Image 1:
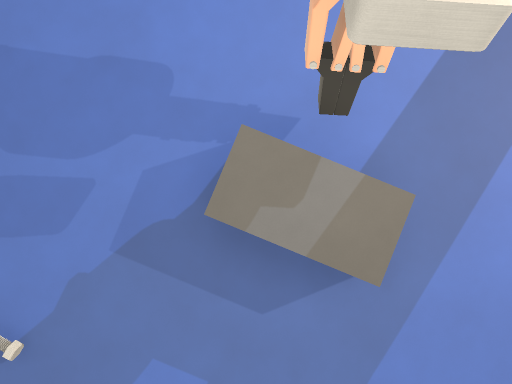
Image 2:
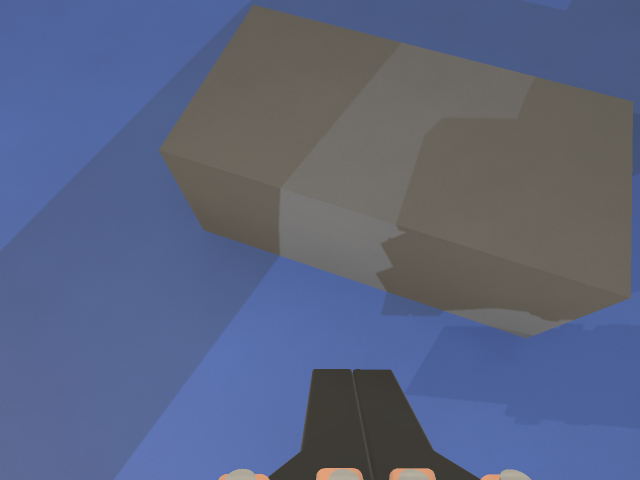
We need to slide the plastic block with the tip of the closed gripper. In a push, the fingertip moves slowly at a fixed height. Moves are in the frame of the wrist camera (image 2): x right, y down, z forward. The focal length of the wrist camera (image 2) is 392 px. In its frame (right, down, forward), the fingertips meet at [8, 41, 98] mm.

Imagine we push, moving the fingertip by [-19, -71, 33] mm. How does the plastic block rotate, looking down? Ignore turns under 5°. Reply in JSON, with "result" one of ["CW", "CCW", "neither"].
{"result": "CW"}
